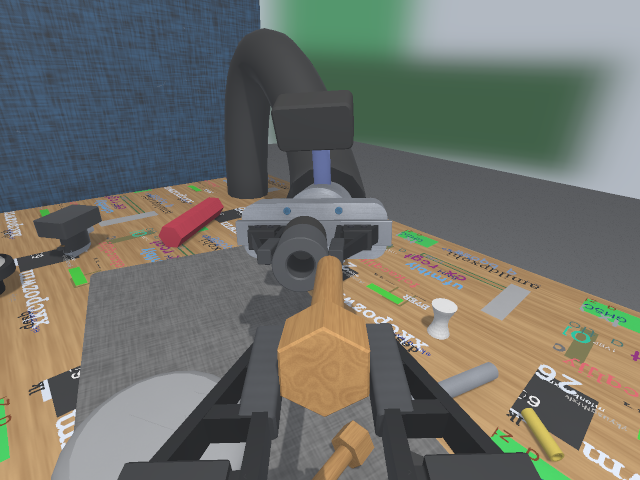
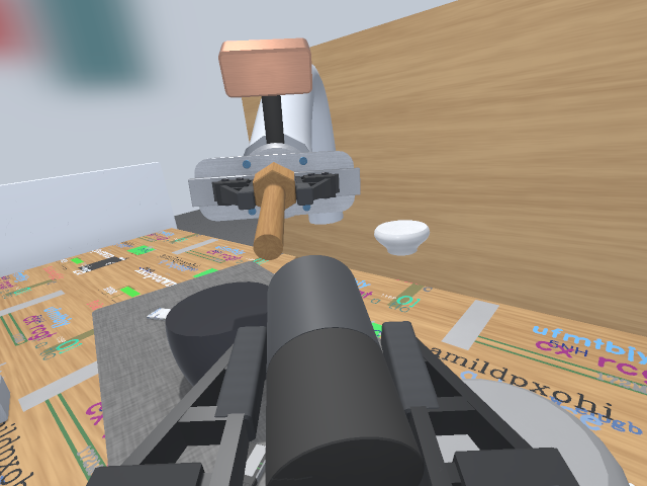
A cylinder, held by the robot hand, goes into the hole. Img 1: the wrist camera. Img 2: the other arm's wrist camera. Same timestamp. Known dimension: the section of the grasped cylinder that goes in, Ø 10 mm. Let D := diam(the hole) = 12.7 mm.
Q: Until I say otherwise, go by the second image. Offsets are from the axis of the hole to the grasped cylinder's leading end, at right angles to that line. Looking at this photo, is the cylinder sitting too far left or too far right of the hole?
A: It's sitting too far left.
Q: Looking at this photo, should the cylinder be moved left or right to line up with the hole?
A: It should be moved right.
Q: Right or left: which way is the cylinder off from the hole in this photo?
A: It's off to the left.
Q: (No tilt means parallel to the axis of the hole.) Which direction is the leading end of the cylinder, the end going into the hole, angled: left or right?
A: left
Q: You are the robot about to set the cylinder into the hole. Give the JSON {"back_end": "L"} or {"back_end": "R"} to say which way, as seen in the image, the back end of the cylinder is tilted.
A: {"back_end": "R"}
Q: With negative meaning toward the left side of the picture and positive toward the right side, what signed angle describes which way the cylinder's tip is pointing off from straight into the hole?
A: -3°
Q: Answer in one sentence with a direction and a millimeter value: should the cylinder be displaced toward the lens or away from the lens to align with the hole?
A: It should be displaced 5.5 mm away from the lens.
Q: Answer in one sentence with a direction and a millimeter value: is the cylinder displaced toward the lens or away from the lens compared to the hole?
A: It is displaced 5.5 mm toward the lens.
